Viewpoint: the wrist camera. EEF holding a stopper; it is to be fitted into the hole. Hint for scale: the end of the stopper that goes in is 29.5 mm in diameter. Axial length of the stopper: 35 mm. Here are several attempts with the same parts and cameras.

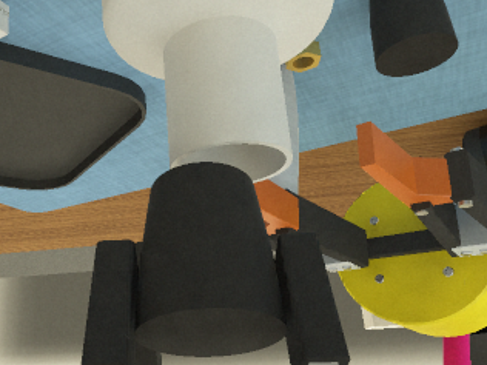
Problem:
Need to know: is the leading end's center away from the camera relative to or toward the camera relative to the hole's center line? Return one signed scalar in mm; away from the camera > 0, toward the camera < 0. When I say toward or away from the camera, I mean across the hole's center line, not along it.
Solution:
-13
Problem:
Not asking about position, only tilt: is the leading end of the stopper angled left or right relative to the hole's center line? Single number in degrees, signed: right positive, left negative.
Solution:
0.5
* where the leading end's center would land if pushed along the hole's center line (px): (198,149)

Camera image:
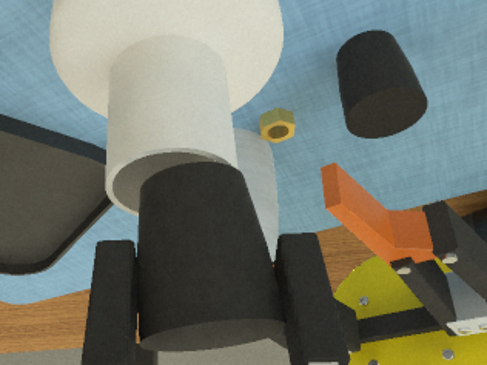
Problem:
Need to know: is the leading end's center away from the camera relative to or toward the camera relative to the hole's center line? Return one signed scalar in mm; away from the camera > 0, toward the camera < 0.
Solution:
-4
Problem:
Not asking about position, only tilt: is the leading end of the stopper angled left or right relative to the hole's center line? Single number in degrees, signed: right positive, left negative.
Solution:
-4.0
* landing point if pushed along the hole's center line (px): (191,178)

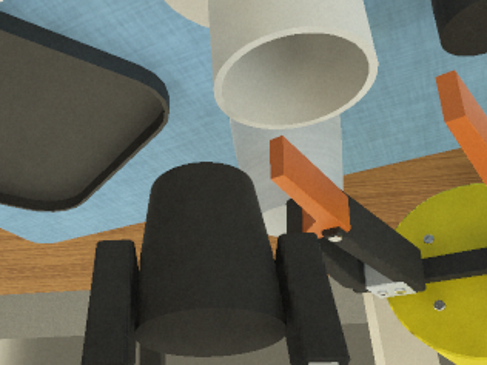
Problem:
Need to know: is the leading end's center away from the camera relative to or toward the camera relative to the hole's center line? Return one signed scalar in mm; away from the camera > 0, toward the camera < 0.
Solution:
22
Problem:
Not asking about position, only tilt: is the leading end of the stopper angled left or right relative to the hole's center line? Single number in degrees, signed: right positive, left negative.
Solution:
-1.1
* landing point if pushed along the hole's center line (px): (200,149)
